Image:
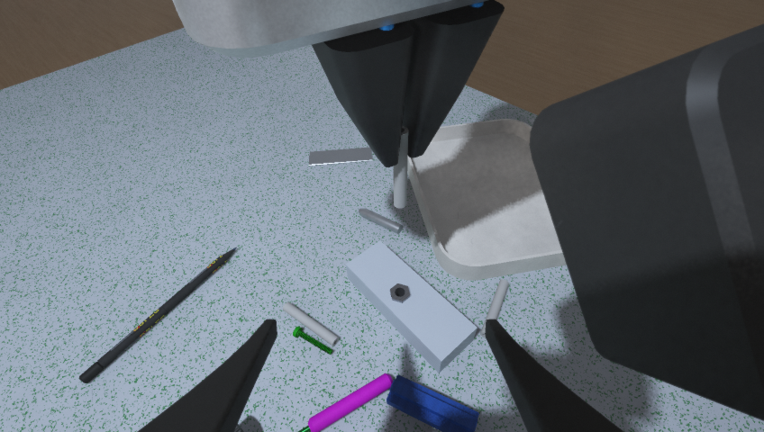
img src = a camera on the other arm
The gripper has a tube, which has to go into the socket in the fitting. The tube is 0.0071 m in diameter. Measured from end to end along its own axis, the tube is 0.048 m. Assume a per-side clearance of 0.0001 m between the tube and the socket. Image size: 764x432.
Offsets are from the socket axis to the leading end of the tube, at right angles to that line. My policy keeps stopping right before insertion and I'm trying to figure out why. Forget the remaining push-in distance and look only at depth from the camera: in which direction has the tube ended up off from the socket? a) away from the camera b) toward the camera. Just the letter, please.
a
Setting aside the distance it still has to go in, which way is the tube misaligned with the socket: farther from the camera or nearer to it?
Farther
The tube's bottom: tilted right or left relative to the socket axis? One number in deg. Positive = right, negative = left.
0
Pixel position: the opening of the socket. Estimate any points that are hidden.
(400, 292)
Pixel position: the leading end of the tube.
(400, 203)
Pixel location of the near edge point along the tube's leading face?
(400, 208)
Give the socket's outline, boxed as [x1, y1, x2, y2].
[394, 287, 405, 296]
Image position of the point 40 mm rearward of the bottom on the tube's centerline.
(400, 144)
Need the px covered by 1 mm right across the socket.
1.4
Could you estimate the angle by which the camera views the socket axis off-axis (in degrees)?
31°
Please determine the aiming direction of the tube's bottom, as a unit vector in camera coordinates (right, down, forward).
[0.03, 0.67, 0.74]
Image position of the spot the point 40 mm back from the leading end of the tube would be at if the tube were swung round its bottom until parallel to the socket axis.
(400, 144)
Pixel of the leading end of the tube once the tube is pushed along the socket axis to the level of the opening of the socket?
(399, 287)
